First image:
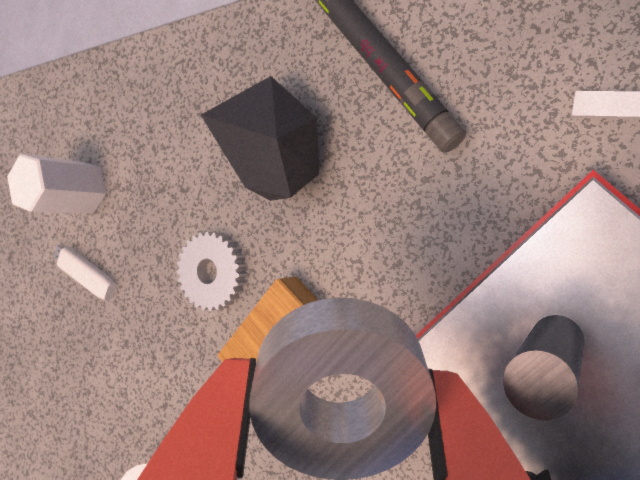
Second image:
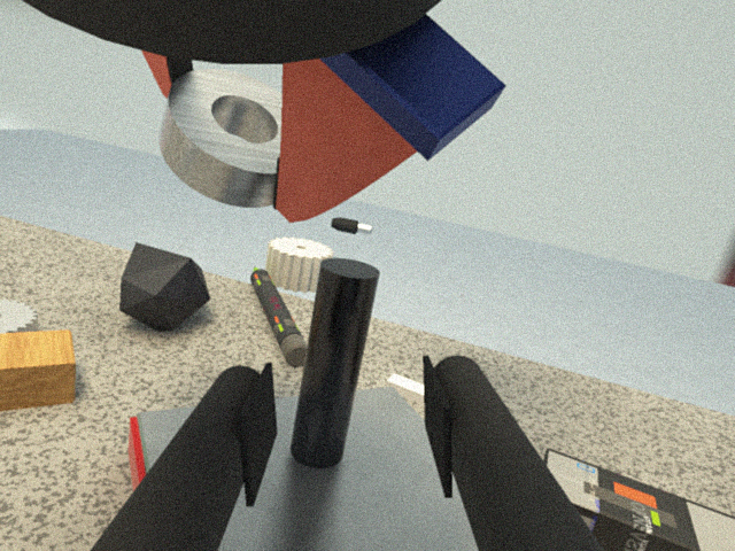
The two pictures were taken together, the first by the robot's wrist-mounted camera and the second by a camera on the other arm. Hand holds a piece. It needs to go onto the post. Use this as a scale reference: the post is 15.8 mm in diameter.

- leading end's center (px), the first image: (340, 371)
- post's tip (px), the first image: (539, 385)
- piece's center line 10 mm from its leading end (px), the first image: (342, 400)
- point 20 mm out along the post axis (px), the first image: (528, 412)
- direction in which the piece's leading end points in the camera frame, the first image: [0.00, -0.38, 0.93]
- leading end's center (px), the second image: (231, 155)
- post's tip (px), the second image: (350, 267)
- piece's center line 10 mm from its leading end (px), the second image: (242, 127)
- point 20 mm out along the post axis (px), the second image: (364, 192)
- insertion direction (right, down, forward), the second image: [-0.18, 0.93, 0.31]
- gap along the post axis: 21.1 mm
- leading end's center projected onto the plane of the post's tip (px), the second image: (224, 229)
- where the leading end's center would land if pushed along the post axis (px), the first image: (374, 352)
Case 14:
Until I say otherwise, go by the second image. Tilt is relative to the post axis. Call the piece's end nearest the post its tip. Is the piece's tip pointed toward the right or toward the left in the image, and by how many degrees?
Toward the left, 14.8°
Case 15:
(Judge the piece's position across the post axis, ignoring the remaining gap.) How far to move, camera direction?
19.3 mm toward the camera.
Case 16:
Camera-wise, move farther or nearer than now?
Nearer
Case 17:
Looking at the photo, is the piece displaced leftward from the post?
Yes
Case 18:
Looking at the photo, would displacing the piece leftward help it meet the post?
No
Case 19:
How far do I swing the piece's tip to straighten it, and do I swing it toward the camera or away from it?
31.8°, toward the camera
